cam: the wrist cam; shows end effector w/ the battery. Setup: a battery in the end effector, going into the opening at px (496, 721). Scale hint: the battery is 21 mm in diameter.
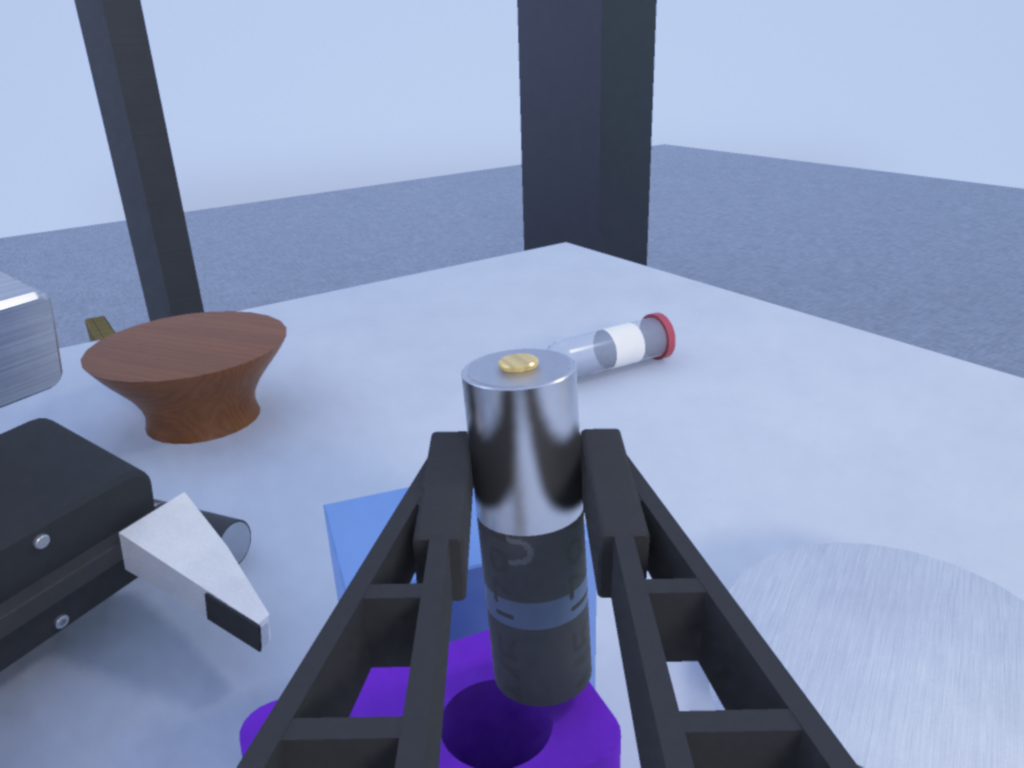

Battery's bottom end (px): (542, 671)
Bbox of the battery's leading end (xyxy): [494, 638, 591, 707]
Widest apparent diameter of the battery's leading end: 98 px
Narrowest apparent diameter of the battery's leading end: 69 px
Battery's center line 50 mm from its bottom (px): (526, 464)
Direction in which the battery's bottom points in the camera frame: [0.08, 0.93, 0.37]
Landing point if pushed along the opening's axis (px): (543, 683)
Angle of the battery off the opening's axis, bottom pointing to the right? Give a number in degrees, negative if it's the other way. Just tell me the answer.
2
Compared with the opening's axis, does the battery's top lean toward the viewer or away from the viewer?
Away
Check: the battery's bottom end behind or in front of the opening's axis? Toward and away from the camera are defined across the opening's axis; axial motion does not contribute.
Behind
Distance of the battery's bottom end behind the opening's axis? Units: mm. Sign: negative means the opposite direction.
9.8
